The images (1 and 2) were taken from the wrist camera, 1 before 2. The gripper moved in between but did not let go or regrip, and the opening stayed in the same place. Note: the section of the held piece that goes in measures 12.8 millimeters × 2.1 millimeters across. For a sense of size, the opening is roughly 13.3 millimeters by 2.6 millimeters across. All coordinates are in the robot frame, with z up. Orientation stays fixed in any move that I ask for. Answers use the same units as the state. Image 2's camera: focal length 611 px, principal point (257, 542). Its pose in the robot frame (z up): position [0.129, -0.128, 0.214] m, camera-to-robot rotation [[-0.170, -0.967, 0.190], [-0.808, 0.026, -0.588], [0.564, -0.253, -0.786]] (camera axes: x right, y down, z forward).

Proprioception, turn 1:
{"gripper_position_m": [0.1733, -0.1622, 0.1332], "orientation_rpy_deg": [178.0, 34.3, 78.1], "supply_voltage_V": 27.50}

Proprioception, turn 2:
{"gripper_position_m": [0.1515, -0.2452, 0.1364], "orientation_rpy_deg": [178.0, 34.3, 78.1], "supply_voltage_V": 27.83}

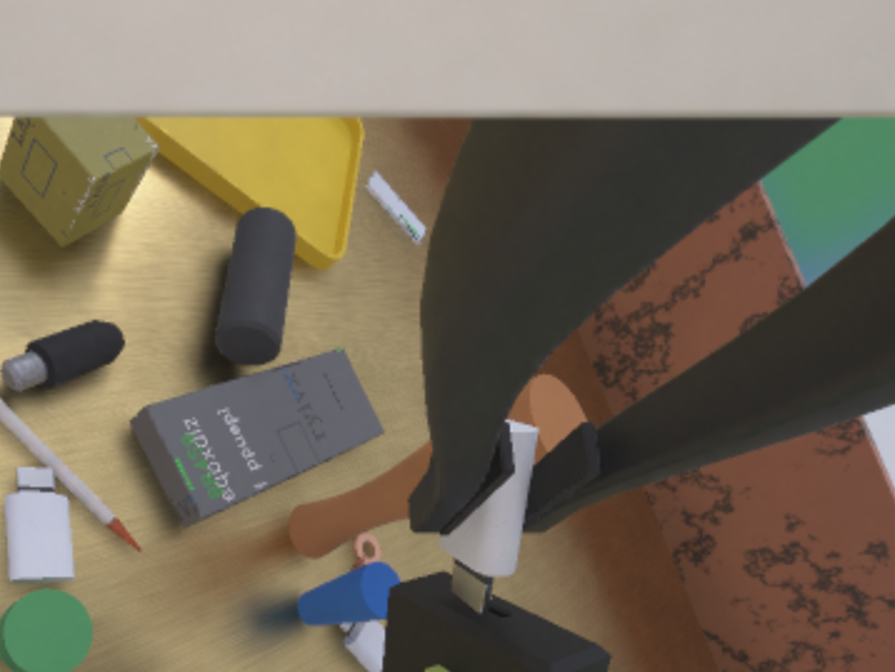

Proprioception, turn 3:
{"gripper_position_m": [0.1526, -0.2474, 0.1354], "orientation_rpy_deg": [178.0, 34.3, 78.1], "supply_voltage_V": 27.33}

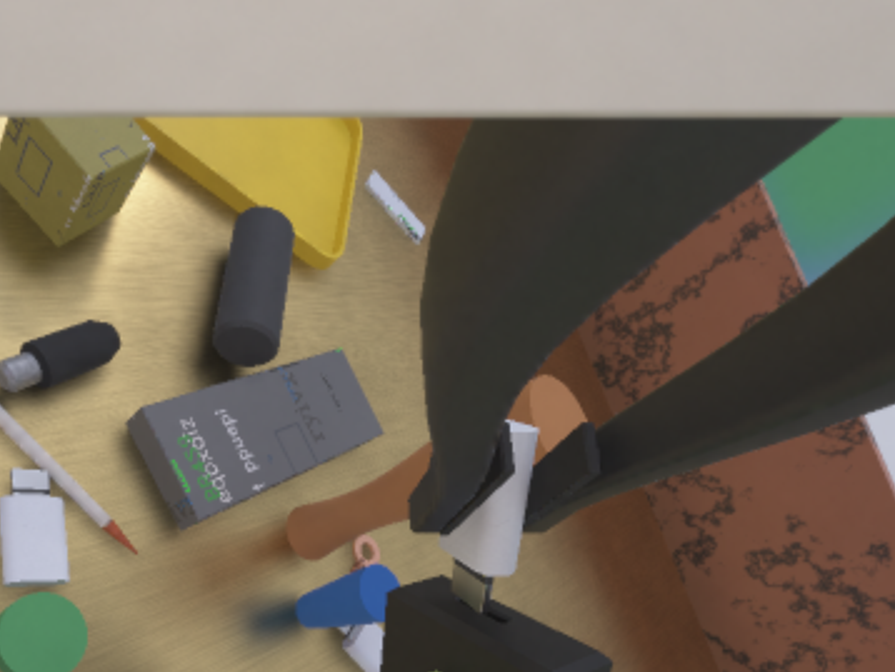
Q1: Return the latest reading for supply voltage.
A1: 27.33 V
